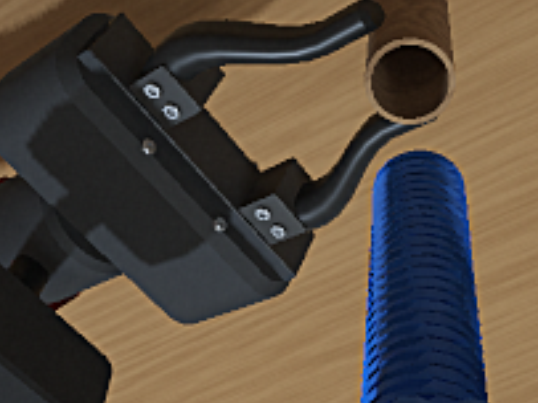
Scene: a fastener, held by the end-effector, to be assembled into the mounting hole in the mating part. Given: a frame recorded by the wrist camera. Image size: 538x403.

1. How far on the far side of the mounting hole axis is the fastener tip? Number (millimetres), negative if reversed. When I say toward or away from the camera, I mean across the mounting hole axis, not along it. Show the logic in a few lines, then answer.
Tip at (419, 189), mounting hole at (410, 82)
Gap along the axis ≈ 55.4 mm
Pushed straight in, it lands at (416, 82)
Its miss has a component of 0.6 px nearer to the camera
Scale that way ≈ 3.62 px/mm
Offset = 0.6 / 3.62 = 0.2 mm
Final answer: -0.2
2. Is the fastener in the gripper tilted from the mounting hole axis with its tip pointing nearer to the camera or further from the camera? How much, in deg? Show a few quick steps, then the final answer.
Tip at (419, 189)
50 mm back along its center line: (422, 338)
If it were straight, that would be at (422, 339)
The difference has a component of 0.2 px nearer to the camera
At about 4.57 px/mm, that's 0.2 / 4.57 = 0.0 mm
Its back end leans asin(0.0 / 50) = 0° that way
Final answer: 0 degrees
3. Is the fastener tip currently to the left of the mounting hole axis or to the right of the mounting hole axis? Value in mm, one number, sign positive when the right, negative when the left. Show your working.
Tip at (419, 189), mounting hole at (410, 82)
Gap along the axis ≈ 55.4 mm
Pushed straight in, it lands at (416, 82)
Its miss has a component of 6.7 px to the right
Scale that way ≈ 3.82 px/mm
Offset = 6.7 / 3.82 = 1.8 mm
Final answer: 1.8
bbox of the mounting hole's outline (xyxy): [370, 44, 449, 119]
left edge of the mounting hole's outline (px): (370, 83)
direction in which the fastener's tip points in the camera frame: [0.01, -0.61, 0.79]
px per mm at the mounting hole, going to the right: 3.8
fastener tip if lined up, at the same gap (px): (411, 190)
